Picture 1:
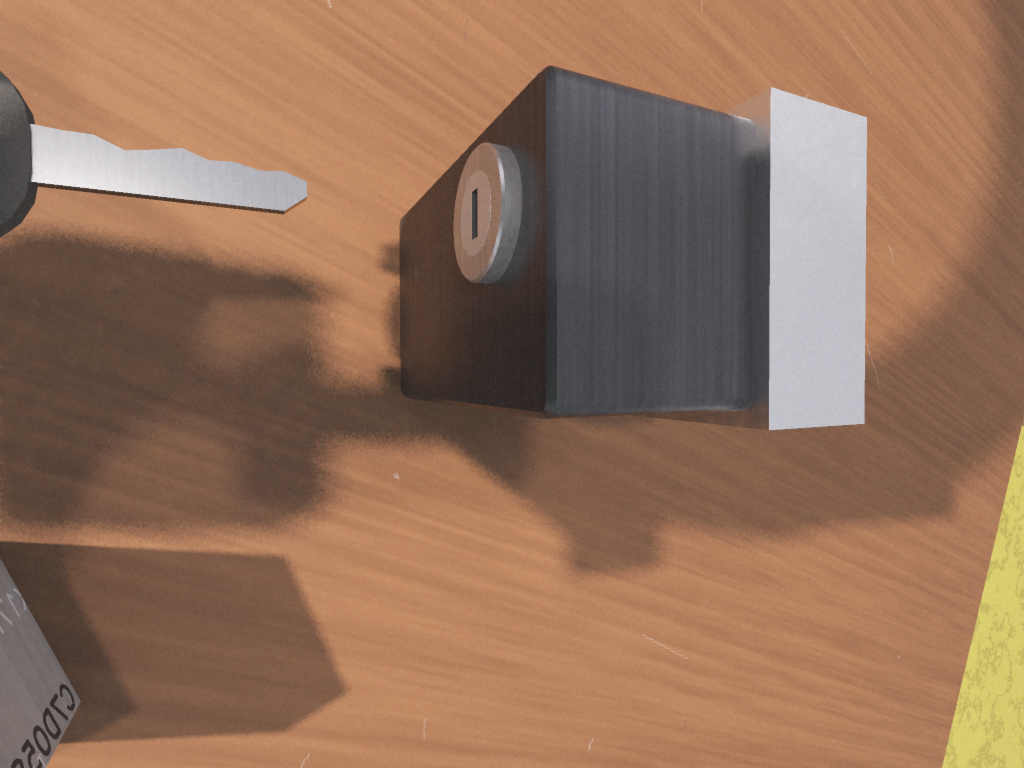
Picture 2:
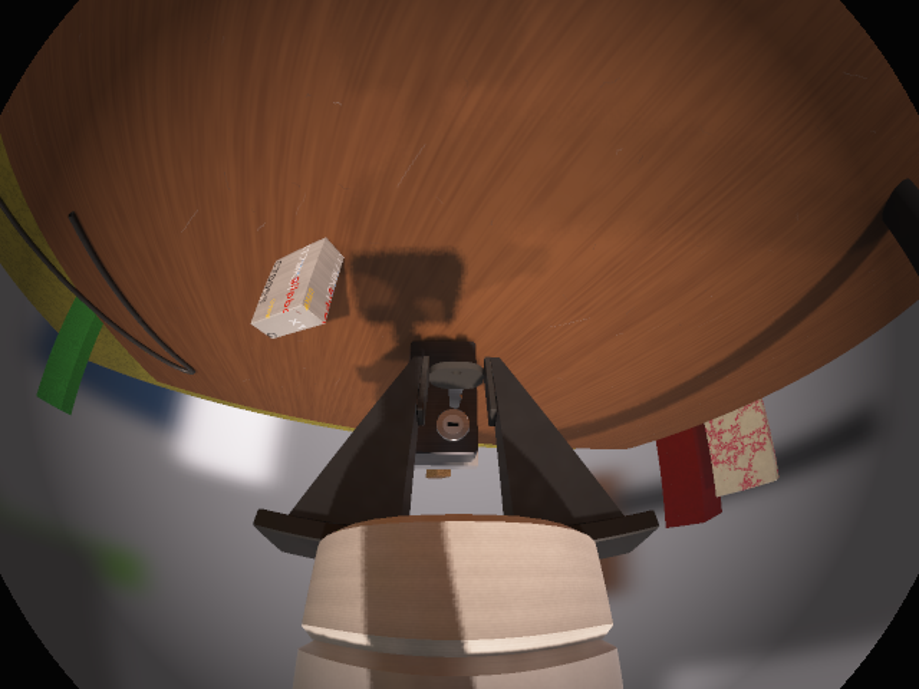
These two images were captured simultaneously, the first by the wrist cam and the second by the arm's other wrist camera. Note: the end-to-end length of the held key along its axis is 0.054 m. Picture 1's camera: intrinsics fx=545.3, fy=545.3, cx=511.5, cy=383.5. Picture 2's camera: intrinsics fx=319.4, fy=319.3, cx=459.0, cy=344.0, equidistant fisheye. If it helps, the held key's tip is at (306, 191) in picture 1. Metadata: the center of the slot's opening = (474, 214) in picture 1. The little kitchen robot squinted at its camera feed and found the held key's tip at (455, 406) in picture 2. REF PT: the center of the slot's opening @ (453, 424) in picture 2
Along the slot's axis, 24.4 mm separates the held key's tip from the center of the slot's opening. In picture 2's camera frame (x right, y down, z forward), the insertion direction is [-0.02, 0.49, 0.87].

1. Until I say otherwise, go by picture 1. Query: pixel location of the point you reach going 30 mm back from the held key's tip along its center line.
(40, 155)
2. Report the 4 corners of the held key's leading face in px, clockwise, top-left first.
(307, 181), (307, 196), (306, 200), (305, 185)
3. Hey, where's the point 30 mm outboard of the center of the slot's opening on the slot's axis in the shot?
(264, 186)
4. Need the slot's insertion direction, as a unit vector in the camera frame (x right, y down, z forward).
[0.90, -0.01, 0.43]
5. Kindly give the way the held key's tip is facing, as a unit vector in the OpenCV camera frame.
[0.90, -0.01, 0.43]
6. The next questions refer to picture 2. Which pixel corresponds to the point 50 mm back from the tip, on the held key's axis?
(456, 369)
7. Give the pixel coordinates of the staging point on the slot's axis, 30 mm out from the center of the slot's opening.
(453, 410)
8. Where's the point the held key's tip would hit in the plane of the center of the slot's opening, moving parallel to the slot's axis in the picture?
(455, 418)
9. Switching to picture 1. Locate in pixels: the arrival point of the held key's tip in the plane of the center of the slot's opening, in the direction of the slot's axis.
(466, 212)
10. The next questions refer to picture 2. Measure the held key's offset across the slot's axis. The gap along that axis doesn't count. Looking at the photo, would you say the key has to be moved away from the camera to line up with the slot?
No
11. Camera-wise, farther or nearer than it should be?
Farther
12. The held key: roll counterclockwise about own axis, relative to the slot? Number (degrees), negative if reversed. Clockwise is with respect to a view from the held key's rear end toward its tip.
0
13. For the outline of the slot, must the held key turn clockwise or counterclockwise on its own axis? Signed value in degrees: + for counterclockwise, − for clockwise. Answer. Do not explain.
0
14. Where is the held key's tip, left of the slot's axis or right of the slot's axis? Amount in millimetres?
Right, 1 mm
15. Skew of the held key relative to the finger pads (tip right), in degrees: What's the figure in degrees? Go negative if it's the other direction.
0
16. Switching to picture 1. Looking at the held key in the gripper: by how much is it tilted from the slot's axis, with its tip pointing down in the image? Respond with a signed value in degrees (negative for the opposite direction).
0
